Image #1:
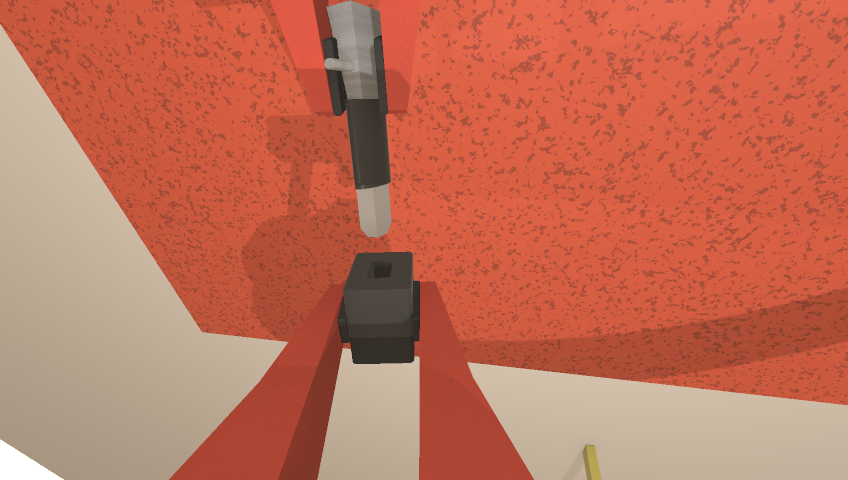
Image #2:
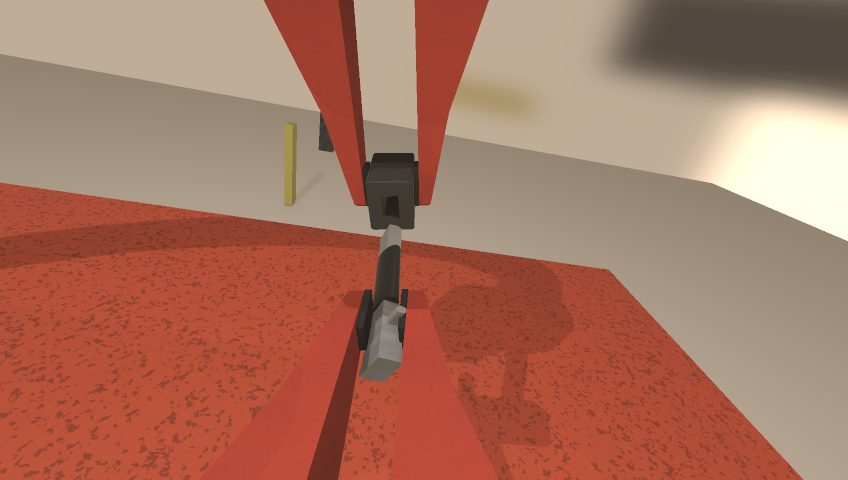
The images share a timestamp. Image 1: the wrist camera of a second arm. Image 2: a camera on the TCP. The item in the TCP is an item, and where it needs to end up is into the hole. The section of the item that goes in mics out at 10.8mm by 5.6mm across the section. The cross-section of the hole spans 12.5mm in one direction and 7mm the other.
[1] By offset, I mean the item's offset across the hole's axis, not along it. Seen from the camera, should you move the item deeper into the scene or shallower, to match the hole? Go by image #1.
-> Shallower

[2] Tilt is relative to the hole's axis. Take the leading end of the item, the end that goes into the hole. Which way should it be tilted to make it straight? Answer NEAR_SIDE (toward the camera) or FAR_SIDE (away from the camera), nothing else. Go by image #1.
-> FAR_SIDE
